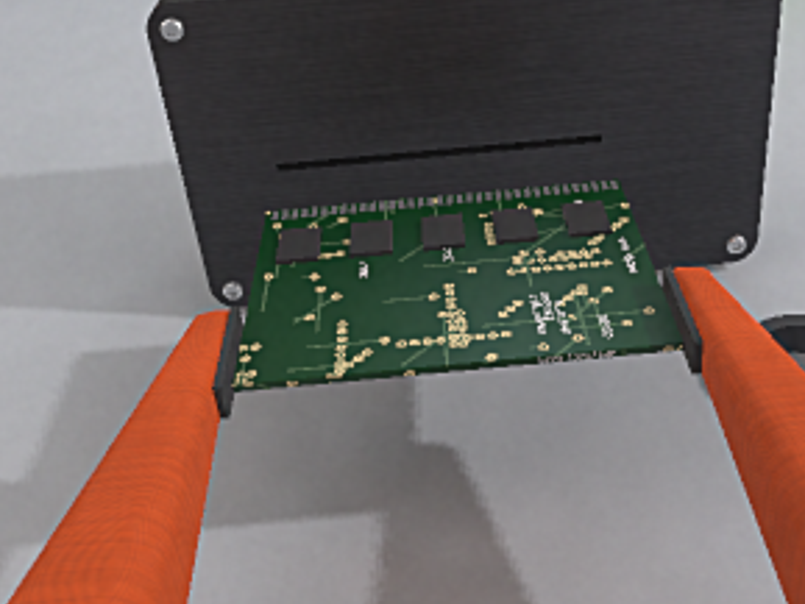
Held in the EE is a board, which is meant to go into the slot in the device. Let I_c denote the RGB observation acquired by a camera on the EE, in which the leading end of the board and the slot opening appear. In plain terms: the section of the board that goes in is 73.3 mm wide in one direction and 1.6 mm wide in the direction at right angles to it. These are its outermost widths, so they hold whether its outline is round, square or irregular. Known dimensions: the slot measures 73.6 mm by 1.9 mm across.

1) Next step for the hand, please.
It's lined up and straight, so slide it straight in.
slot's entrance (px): (439, 153)
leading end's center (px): (443, 198)
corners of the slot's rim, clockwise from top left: (281, 163), (596, 135), (596, 143), (282, 171)
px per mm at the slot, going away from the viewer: 4.0
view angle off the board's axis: 28.8 degrees
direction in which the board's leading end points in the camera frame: [-0.06, -0.54, 0.84]
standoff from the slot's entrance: 21 mm
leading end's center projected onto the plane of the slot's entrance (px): (439, 153)
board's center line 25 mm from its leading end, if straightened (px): (448, 262)
